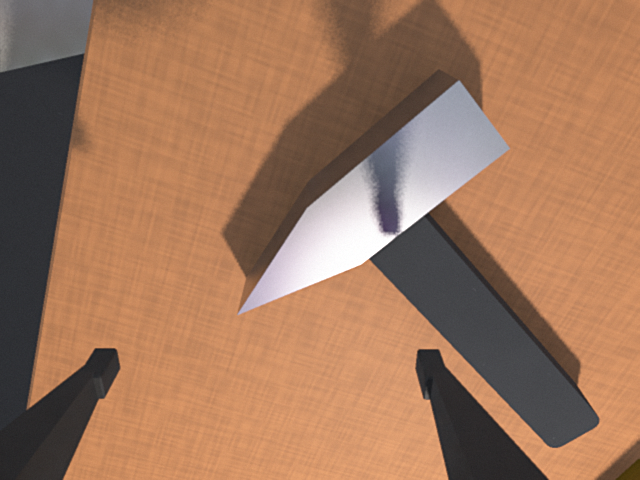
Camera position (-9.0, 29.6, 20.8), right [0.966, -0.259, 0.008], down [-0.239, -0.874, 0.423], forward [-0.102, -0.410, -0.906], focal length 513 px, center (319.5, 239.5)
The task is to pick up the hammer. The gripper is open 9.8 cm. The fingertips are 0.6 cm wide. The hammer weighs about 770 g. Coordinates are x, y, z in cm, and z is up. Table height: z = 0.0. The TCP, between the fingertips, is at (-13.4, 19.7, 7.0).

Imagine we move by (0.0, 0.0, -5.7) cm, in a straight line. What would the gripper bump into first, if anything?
The hammer

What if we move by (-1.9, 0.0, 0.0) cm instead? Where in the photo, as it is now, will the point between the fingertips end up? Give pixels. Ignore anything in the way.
(213, 370)

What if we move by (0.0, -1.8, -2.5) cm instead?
(287, 355)

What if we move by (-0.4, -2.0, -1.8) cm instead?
(277, 372)

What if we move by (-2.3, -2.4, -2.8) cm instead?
(236, 374)

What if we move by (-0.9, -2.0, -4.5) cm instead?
(271, 333)

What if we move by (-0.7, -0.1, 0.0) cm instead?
(248, 365)
